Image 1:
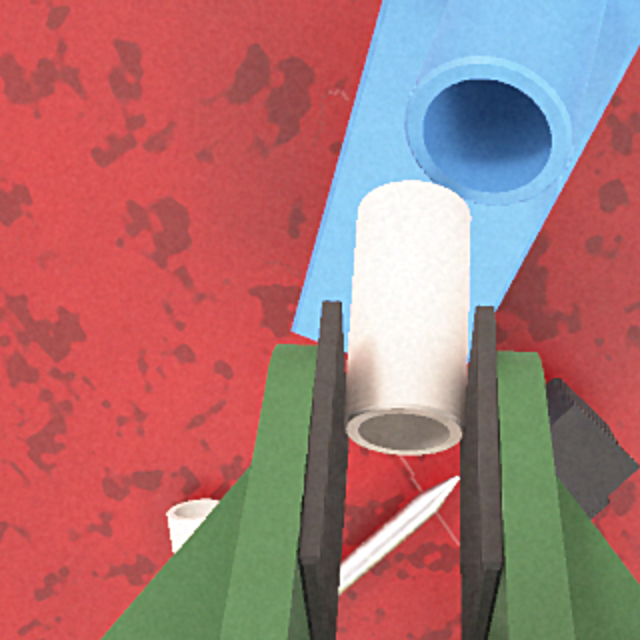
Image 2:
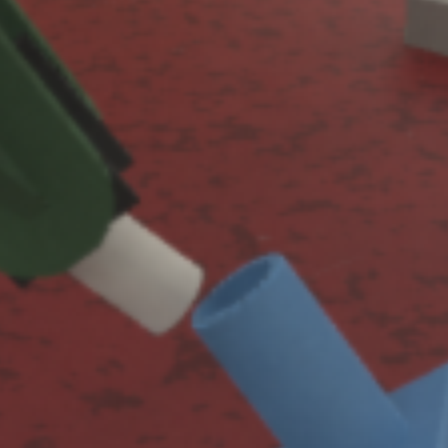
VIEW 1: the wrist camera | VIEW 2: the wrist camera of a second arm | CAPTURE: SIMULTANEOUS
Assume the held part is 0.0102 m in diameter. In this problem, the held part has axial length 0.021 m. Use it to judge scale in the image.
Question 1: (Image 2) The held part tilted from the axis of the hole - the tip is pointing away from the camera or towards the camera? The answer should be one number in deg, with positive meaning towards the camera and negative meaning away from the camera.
-8.3
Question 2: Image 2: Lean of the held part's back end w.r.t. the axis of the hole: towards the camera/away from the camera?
Towards
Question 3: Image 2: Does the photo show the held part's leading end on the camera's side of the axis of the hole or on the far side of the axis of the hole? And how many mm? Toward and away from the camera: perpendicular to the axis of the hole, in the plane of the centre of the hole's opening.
7.3 mm to the far side
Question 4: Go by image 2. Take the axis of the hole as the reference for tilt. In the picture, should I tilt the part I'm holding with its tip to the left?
Yes
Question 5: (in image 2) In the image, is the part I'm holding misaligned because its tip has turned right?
Yes
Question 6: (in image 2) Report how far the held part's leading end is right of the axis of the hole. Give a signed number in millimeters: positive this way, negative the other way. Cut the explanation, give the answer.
-6.9
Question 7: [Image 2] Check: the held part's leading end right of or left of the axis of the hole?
Left
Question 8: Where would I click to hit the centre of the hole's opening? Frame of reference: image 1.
(486, 138)
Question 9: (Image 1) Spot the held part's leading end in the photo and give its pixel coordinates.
(414, 217)
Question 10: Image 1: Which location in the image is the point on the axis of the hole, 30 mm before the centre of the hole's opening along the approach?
(400, 410)
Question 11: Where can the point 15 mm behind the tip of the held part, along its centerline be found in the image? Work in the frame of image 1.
(407, 365)
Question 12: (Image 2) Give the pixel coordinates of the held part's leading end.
(176, 300)
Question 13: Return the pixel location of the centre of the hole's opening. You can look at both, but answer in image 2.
(235, 288)
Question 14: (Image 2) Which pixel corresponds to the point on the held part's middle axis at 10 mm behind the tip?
(116, 257)
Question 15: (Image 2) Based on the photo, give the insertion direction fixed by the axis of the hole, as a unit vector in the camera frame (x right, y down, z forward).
[0.59, 0.79, 0.15]
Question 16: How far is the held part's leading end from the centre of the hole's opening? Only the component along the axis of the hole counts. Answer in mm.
1.6 mm
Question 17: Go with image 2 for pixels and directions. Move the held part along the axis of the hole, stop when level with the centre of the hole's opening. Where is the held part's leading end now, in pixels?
(183, 310)
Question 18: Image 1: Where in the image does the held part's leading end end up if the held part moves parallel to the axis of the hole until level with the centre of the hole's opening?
(418, 205)
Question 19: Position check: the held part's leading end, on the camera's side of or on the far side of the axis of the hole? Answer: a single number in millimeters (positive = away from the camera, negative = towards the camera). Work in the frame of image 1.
9.3
